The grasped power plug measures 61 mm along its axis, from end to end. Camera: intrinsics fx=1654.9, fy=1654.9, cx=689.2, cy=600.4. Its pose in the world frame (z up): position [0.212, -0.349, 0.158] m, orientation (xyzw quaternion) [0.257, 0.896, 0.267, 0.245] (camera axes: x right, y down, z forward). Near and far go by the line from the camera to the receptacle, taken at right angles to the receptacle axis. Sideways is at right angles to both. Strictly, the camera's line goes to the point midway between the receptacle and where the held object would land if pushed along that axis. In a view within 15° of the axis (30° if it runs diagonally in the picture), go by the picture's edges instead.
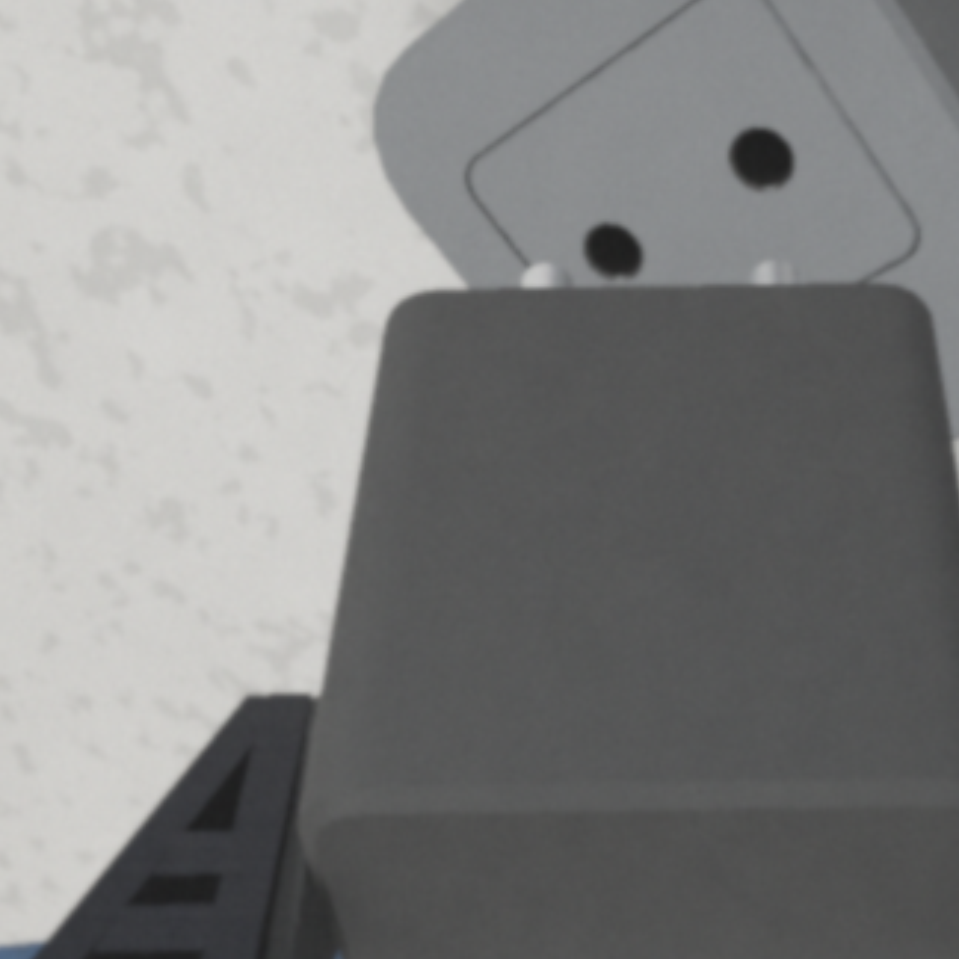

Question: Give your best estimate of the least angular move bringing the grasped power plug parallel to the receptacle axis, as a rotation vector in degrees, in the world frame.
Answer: [19, 8, 0]

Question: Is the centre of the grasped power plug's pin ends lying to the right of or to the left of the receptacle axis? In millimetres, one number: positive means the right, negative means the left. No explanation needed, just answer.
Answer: 1.9

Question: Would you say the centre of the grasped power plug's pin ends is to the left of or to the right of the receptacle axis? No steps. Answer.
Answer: right

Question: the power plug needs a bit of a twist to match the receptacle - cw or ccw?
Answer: ccw

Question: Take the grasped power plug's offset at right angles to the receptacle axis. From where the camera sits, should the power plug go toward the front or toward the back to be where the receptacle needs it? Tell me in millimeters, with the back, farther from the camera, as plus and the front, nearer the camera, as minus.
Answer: +5.8 mm

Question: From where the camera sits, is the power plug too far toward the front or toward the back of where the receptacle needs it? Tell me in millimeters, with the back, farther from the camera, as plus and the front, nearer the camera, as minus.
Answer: -5.8 mm

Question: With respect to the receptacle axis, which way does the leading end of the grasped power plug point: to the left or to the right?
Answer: left
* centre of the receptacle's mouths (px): [684, 207]
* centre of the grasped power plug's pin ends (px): [661, 279]
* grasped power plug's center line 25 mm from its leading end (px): [661, 489]
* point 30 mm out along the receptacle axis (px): [574, 364]
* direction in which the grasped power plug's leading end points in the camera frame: [-0.01, -0.75, 0.66]
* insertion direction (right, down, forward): [0.30, -0.60, 0.74]
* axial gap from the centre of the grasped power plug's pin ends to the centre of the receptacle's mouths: 21.1 mm
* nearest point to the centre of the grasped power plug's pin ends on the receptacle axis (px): [610, 313]
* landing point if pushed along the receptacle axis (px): [732, 175]
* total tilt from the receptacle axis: 20°
